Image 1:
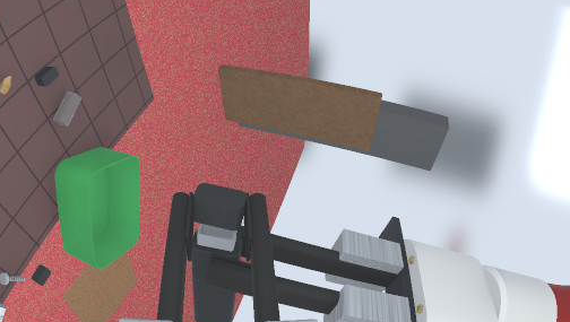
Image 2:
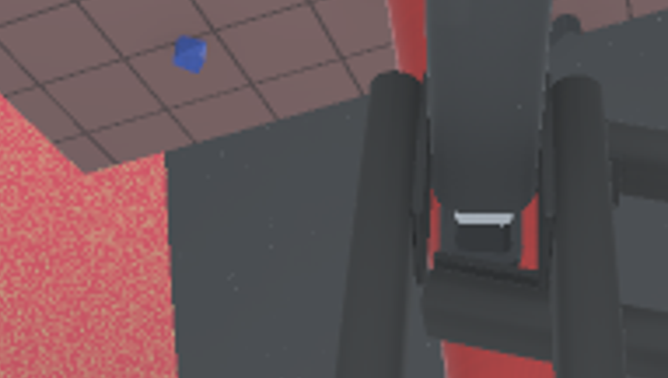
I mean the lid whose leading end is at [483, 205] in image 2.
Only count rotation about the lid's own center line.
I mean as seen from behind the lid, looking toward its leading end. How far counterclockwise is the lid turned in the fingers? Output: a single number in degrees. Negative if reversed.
-13
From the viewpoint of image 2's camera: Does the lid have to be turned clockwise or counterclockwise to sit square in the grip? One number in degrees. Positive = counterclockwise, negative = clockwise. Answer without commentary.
-13
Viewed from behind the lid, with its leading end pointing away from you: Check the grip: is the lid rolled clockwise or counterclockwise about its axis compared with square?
Clockwise
